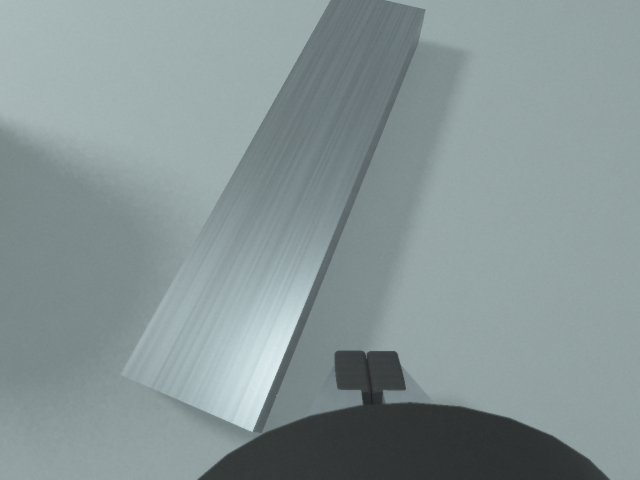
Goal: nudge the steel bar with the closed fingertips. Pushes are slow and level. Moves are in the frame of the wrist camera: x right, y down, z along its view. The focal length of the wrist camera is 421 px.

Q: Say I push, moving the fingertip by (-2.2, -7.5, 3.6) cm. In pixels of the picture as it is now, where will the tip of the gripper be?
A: (294, 136)

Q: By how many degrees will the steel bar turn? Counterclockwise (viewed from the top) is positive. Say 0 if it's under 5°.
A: -16
